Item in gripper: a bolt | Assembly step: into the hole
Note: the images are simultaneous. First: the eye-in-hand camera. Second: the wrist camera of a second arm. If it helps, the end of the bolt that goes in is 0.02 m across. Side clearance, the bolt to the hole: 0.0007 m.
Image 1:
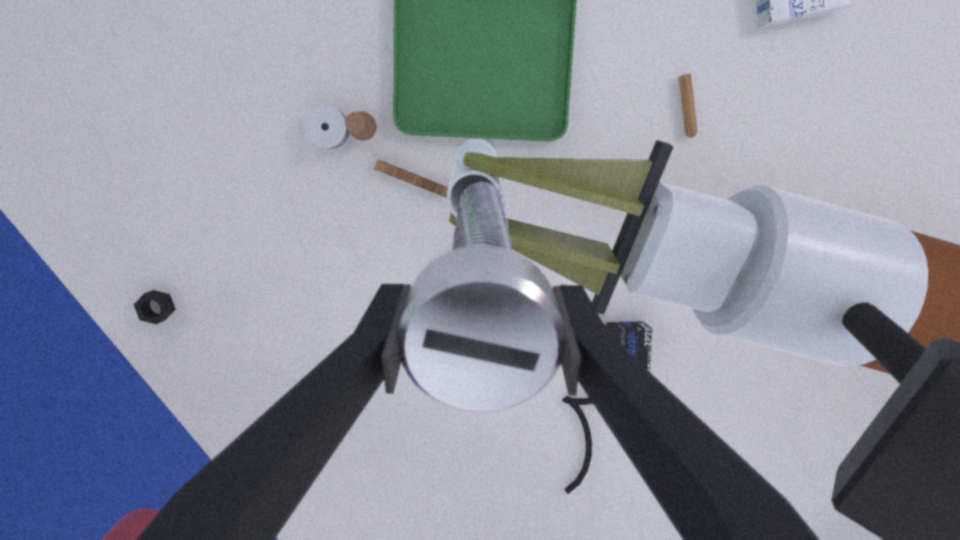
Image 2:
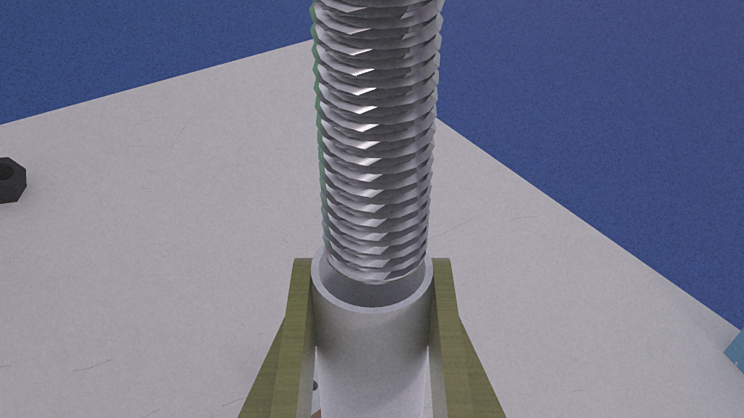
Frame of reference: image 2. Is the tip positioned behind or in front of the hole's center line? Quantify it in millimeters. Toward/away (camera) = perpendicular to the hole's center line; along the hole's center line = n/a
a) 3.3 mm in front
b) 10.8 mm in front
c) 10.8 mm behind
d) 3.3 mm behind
a
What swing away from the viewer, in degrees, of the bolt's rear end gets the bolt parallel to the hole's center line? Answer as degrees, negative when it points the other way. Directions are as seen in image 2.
0
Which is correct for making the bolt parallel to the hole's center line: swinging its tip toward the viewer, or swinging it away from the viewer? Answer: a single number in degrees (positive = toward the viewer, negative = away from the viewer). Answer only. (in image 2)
0
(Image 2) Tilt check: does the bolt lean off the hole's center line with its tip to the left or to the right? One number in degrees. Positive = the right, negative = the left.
0
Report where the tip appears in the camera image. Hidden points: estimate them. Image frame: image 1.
(481, 203)
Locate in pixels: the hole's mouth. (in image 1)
(474, 198)
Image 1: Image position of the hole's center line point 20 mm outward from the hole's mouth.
(473, 211)
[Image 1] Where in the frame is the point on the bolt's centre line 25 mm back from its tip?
(481, 222)
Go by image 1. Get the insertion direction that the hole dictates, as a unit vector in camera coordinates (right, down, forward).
[0.00, -0.41, 0.91]
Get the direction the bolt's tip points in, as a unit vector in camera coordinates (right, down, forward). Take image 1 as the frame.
[0.00, -0.41, 0.91]
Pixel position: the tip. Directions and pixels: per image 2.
(375, 249)
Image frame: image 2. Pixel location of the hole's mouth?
(372, 267)
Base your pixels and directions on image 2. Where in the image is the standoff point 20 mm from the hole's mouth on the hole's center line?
(372, 190)
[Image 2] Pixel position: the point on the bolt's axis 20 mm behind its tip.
(375, 166)
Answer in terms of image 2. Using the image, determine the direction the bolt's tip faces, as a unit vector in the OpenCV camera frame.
[0.00, 0.76, 0.65]
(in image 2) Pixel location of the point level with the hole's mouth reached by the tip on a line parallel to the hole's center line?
(375, 279)
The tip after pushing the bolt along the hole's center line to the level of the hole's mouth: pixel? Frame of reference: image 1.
(481, 198)
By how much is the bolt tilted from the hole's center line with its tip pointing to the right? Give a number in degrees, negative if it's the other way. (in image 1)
0
